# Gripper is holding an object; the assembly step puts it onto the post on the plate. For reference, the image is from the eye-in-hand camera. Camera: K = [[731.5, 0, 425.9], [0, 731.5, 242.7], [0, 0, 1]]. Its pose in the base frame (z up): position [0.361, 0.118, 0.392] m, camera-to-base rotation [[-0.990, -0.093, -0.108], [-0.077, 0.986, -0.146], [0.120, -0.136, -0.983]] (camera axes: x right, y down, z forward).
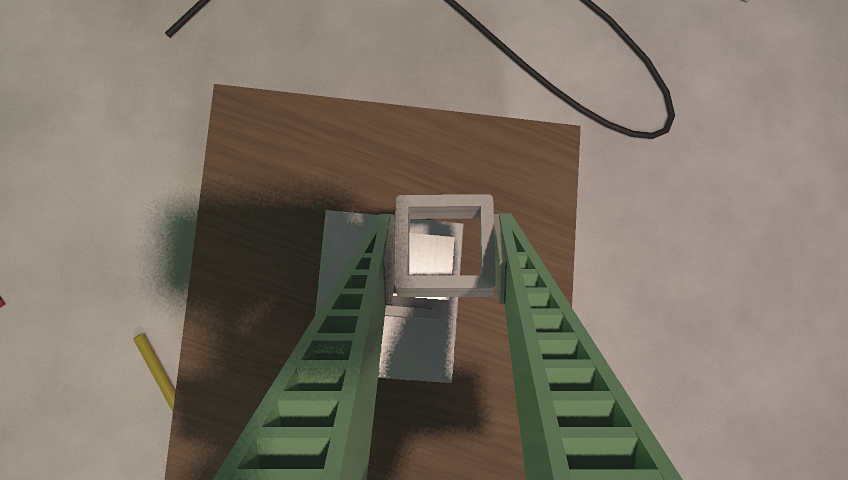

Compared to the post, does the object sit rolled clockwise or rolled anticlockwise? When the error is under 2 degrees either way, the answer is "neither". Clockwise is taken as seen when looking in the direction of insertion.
anticlockwise
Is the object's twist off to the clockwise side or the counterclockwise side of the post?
counterclockwise
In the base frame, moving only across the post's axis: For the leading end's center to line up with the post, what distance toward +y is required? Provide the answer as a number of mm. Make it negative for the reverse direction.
2.9
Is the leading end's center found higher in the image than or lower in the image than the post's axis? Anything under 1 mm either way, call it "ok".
higher
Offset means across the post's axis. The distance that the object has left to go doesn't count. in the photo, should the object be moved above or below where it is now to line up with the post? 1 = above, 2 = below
2
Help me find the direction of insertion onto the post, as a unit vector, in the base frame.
[0.00, 0.00, -1.00]
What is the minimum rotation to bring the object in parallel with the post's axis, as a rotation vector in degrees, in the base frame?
[-11, -9, 0]
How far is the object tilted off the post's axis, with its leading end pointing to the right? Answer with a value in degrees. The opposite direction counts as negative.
8.2
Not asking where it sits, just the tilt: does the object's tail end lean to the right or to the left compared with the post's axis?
left
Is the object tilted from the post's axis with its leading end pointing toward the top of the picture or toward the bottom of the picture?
down
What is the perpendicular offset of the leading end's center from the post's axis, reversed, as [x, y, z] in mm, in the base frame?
[4.9, 2.9, 0.0]
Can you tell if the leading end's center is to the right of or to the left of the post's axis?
right
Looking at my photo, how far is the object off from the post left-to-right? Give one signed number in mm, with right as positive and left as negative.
+5.1 mm
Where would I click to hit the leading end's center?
(444, 251)
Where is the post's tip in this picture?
(420, 265)
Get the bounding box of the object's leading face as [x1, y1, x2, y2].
[396, 207, 493, 297]
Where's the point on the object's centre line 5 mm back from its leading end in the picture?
(444, 245)
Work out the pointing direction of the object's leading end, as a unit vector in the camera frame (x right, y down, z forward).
[0.03, 0.34, 0.94]
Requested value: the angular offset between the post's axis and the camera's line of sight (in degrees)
8.9
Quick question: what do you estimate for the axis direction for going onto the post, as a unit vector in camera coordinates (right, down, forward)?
[-0.12, 0.14, 0.98]
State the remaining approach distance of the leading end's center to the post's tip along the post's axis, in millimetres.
Hard to tell when looking along the axis: roughly 5 to 28 mm. A look from the side would settle it.
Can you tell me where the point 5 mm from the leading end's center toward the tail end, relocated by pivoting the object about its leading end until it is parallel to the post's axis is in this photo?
(447, 249)
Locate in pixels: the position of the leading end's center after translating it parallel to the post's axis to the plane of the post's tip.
(437, 257)
